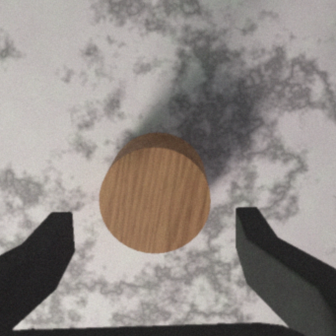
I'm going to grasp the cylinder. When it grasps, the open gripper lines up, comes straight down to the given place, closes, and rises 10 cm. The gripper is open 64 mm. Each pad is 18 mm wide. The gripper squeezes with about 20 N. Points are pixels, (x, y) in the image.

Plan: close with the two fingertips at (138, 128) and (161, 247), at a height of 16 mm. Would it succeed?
Yes
